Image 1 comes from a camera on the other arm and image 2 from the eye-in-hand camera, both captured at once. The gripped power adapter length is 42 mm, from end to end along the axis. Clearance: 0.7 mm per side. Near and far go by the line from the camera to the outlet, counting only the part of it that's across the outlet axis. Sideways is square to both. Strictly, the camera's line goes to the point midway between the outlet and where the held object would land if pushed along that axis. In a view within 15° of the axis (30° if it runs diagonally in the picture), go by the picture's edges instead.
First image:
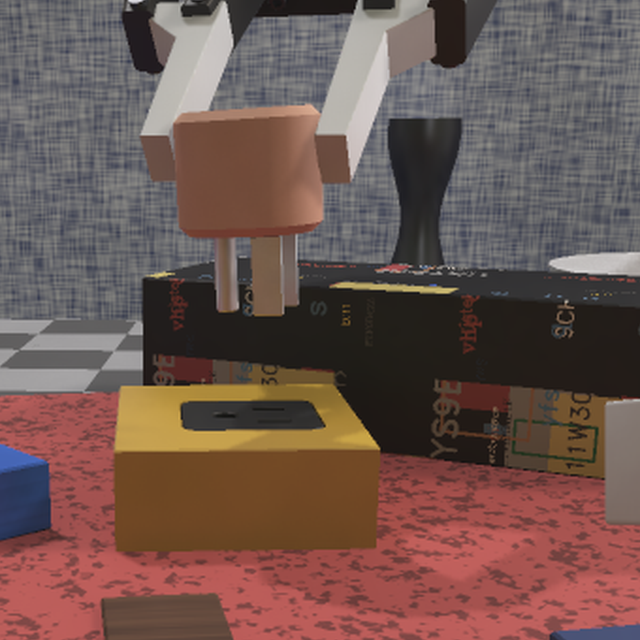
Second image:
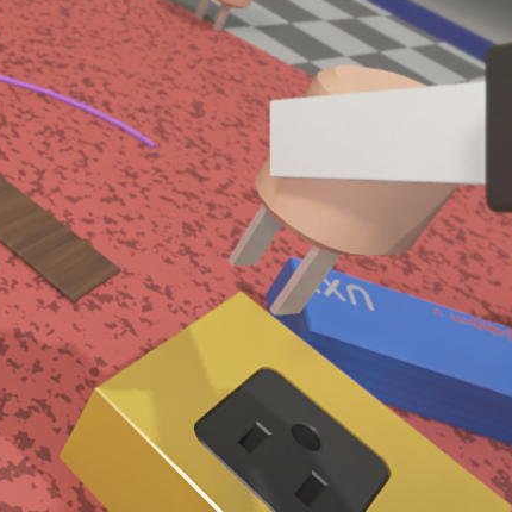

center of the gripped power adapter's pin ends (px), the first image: (253, 311)
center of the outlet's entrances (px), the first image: (249, 414)
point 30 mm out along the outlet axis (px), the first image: (251, 288)
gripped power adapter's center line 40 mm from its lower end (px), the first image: (246, 118)
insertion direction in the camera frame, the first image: [0.01, 0.96, 0.29]
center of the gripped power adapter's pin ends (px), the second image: (281, 286)
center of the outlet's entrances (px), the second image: (293, 449)
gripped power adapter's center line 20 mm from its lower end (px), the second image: (337, 203)
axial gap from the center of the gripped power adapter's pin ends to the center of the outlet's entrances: 2.75 cm
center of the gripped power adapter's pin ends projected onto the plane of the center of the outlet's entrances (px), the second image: (219, 379)
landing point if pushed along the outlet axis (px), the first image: (252, 433)

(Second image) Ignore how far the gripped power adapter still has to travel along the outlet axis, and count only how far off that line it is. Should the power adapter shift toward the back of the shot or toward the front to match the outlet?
Toward the front

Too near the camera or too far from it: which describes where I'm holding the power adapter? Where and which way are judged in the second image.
Too far from it.

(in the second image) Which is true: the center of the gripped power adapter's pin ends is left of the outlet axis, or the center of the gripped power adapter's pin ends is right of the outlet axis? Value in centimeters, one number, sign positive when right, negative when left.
-1.83

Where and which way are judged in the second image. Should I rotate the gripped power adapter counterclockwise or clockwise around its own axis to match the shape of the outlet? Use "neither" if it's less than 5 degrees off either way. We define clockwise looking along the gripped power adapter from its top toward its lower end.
counterclockwise

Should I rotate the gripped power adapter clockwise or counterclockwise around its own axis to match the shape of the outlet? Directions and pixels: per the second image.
counterclockwise

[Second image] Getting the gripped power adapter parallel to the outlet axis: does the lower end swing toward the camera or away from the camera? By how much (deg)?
away, 3 degrees

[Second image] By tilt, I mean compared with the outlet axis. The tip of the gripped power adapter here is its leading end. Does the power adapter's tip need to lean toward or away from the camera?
It needs to lean away from the camera.

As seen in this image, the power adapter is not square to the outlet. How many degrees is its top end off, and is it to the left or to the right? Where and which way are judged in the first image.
3 degrees, to the left

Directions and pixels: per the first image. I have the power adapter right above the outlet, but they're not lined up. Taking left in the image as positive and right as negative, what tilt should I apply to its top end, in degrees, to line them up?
-3°
